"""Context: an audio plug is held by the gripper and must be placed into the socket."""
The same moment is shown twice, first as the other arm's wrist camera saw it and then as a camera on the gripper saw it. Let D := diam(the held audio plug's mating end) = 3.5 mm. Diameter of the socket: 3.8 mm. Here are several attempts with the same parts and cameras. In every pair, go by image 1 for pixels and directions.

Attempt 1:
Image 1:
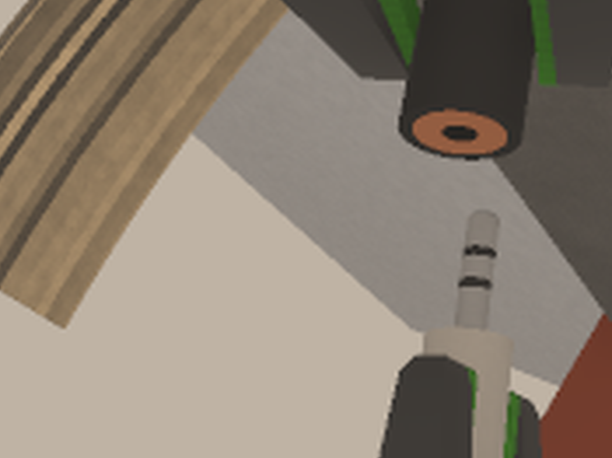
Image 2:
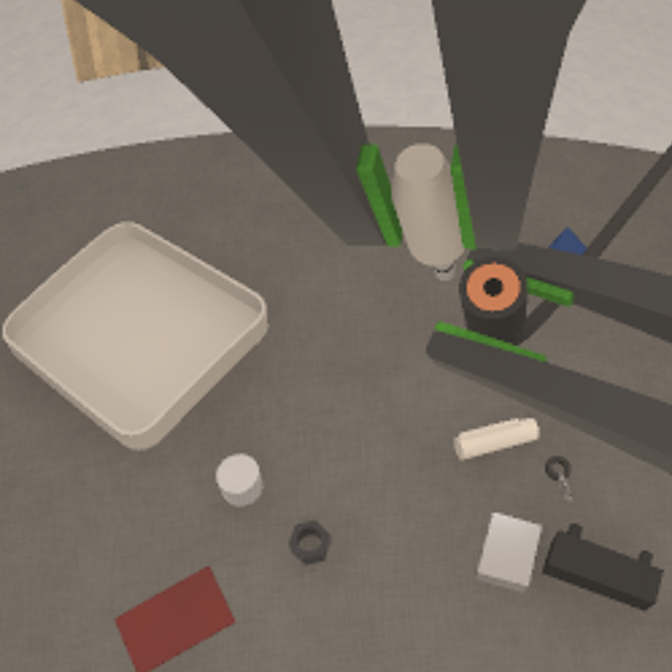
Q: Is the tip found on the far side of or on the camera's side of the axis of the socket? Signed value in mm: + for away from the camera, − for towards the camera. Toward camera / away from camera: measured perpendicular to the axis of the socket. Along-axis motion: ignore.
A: +7
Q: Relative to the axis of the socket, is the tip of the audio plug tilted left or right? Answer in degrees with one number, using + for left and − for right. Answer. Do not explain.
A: 0
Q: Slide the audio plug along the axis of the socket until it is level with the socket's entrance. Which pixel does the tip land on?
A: [491, 166]

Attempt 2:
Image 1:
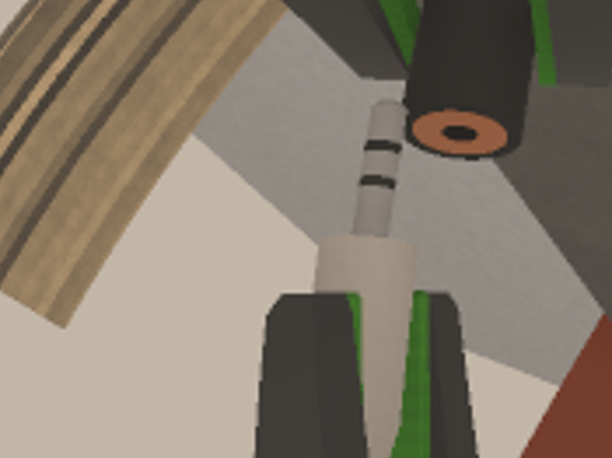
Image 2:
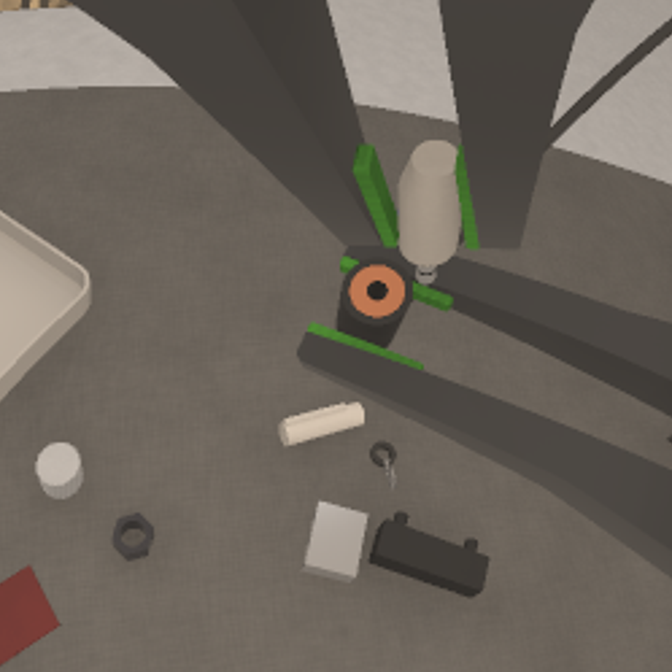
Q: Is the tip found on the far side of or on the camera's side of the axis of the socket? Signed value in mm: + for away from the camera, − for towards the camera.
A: -5
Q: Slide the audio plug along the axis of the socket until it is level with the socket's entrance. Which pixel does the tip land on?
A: [390, 100]

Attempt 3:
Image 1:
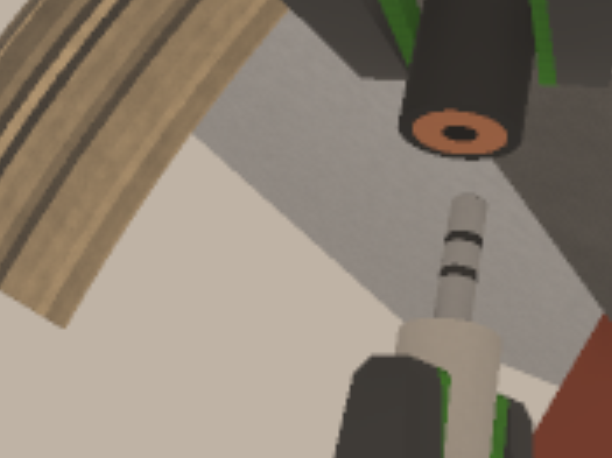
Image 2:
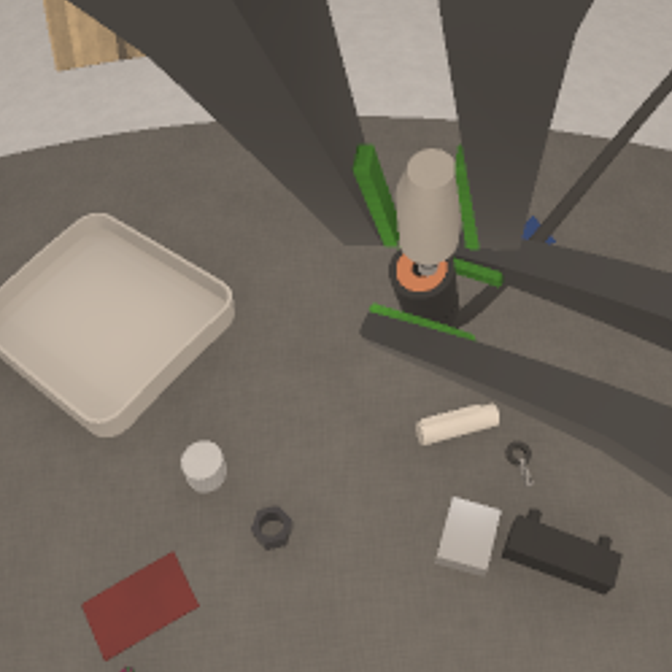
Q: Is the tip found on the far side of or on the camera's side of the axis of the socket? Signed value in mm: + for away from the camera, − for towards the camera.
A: -4
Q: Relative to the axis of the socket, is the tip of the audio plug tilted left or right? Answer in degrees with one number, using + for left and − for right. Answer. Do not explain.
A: -1
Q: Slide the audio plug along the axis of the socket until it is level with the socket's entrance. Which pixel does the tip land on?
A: [482, 118]

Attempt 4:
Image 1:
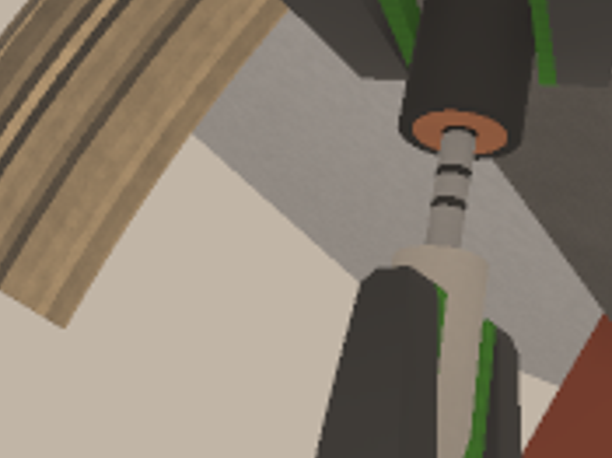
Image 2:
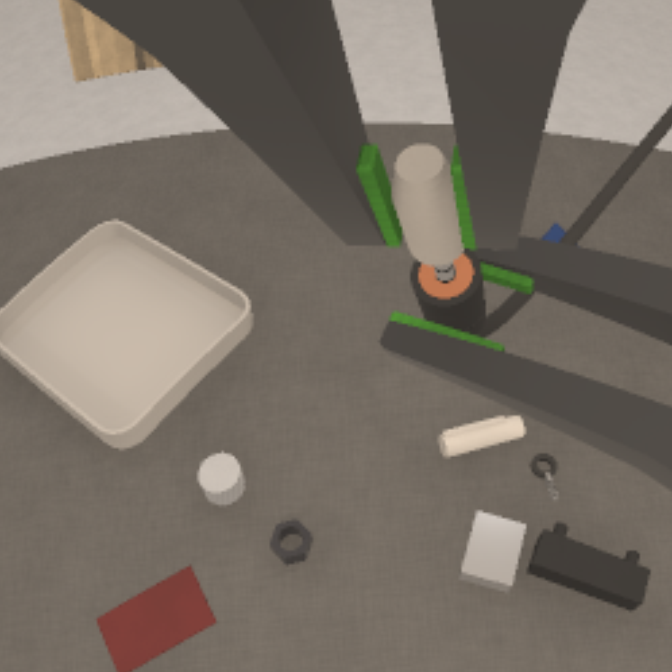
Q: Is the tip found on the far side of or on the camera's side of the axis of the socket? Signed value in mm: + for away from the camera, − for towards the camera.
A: 0
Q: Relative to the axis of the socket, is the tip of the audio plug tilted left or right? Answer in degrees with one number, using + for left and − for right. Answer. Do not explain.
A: 0
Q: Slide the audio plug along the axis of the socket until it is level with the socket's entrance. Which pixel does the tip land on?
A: [459, 133]

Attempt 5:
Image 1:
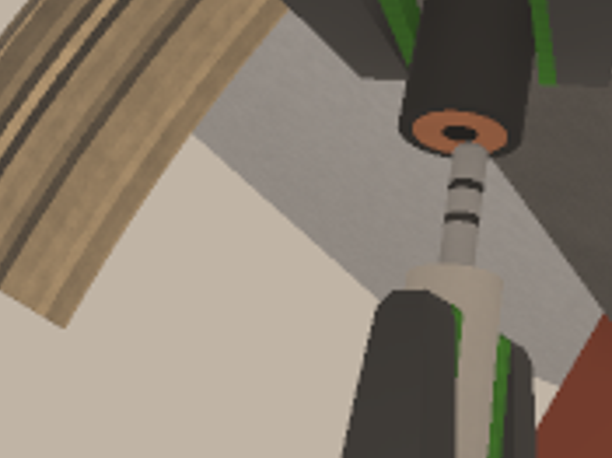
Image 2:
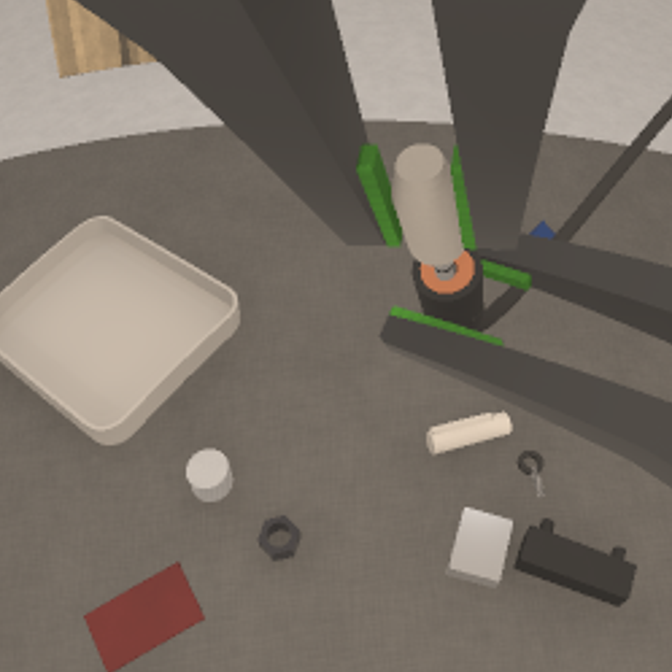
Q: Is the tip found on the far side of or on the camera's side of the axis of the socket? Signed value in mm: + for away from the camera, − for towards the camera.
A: -1
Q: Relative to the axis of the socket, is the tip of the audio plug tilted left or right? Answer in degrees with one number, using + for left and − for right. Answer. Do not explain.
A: +1
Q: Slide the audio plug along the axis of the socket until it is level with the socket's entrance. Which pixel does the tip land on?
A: [474, 131]

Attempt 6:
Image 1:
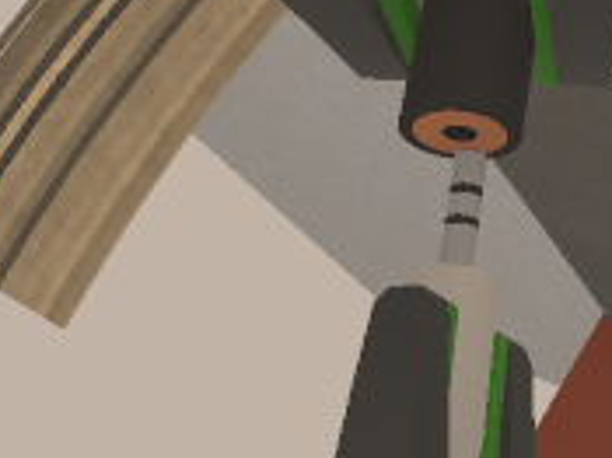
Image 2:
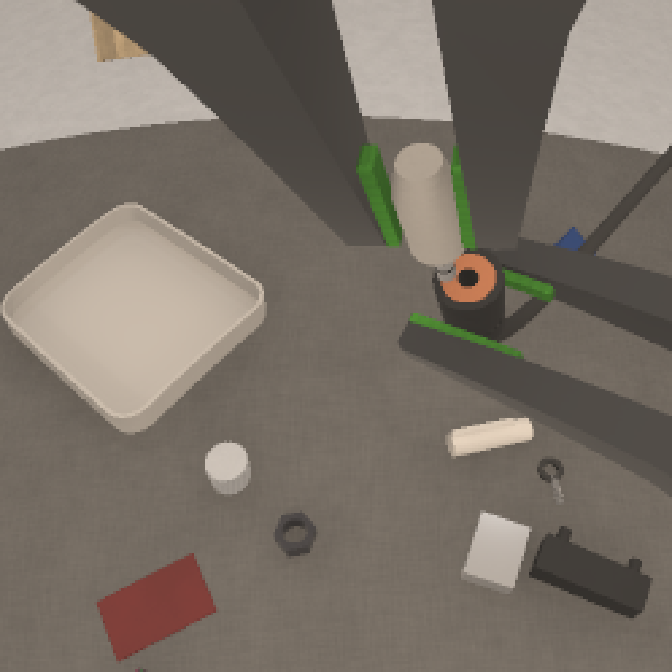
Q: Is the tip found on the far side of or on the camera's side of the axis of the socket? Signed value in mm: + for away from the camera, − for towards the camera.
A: +3
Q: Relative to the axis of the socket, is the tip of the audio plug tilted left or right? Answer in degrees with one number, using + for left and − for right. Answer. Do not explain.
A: 0
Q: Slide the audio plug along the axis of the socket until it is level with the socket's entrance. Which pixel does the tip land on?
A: [472, 149]
